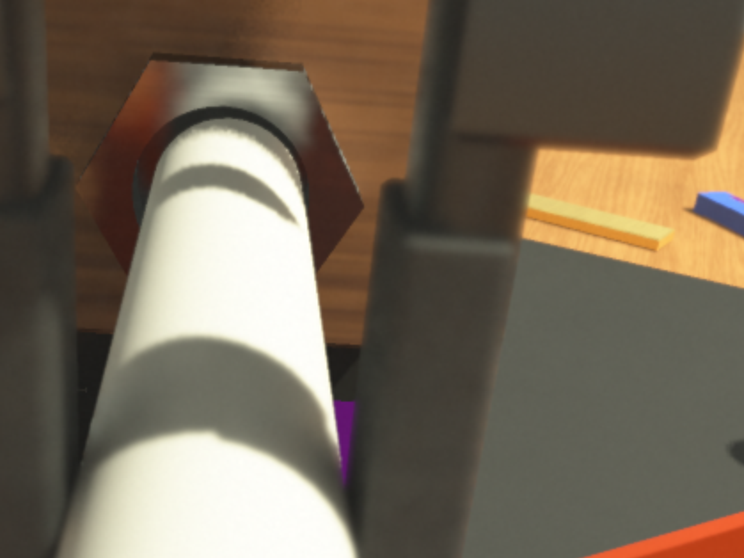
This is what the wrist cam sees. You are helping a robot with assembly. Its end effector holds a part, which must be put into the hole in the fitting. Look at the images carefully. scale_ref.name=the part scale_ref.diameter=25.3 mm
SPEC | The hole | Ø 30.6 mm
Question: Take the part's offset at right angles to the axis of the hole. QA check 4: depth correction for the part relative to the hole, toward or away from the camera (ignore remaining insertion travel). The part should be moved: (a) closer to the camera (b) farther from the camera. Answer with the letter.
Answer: b
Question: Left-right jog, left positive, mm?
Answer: 1.1 mm
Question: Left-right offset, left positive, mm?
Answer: -1.1 mm
